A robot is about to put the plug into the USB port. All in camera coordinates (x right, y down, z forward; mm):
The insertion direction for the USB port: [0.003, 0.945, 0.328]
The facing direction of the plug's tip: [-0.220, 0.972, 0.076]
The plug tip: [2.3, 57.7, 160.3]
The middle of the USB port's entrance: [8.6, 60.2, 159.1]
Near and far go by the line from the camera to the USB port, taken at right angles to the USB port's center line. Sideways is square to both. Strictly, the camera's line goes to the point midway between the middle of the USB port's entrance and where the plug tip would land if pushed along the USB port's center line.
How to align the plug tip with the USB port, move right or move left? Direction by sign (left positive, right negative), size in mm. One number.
-6.4
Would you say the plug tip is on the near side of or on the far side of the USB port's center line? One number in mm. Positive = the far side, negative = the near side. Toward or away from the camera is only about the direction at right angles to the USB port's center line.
1.7
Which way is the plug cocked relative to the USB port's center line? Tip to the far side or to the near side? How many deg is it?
15° to the near side
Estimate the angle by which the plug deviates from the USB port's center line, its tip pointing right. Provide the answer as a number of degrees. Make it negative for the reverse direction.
-12
